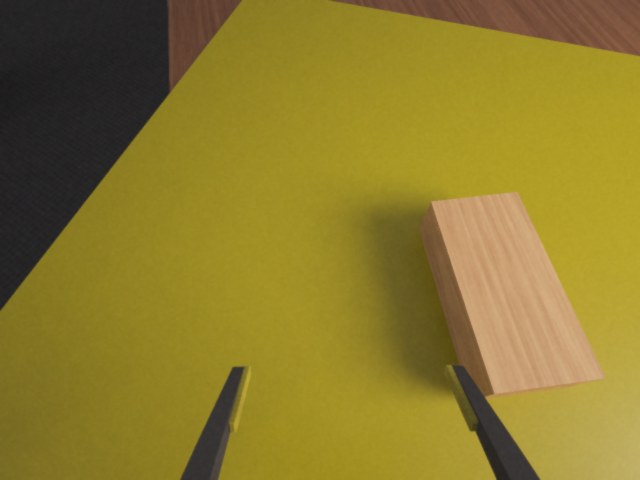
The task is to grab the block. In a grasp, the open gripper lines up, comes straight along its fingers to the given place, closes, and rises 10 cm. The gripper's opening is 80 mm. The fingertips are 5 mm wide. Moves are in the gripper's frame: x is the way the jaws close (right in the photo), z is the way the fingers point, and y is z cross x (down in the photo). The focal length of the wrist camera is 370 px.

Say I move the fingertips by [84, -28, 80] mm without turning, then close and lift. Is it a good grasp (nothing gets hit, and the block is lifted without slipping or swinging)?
Yes.
